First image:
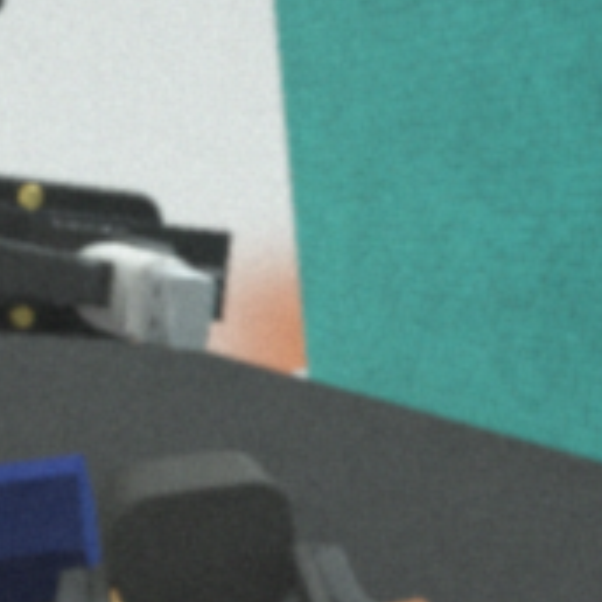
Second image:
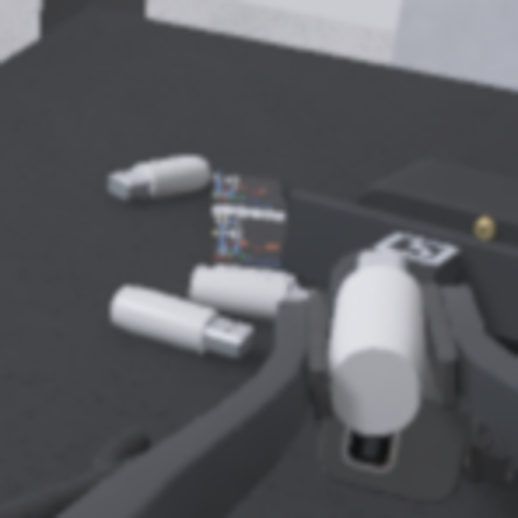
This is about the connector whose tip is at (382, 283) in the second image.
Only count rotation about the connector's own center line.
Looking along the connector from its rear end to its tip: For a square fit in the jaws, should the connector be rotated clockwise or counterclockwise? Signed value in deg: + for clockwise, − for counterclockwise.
0
